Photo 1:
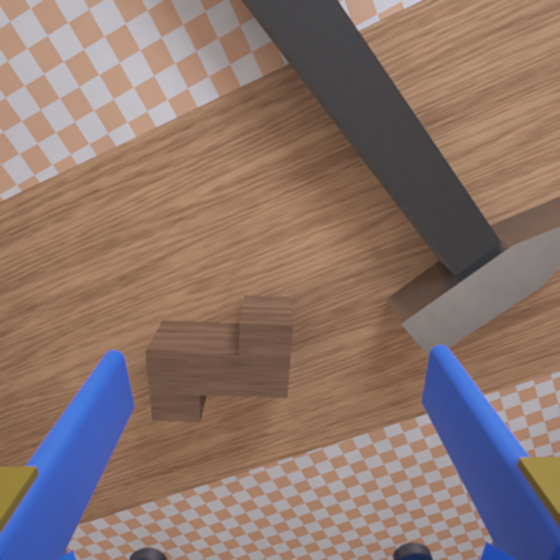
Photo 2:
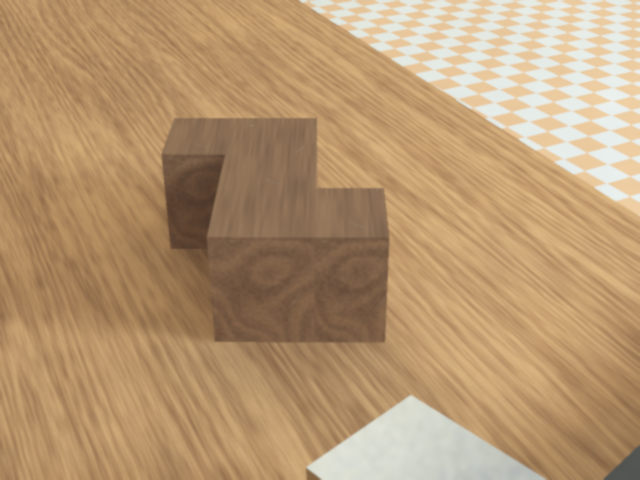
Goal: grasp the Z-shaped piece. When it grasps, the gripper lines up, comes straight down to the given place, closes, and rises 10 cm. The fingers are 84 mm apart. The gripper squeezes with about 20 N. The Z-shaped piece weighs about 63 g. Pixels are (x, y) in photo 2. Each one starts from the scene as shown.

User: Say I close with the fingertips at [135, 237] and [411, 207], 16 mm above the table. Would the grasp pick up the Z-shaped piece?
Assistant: Yes

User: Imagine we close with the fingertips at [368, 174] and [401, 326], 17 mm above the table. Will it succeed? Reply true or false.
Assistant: true

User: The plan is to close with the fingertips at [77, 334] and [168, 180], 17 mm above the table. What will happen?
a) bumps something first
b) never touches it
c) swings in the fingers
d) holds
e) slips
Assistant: a

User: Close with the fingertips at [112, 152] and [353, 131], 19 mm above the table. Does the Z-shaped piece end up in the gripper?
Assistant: No.

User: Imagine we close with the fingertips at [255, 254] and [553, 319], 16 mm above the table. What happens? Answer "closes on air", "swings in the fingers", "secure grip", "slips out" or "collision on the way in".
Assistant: collision on the way in

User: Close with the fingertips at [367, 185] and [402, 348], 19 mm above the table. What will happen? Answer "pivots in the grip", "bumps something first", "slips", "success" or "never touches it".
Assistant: success
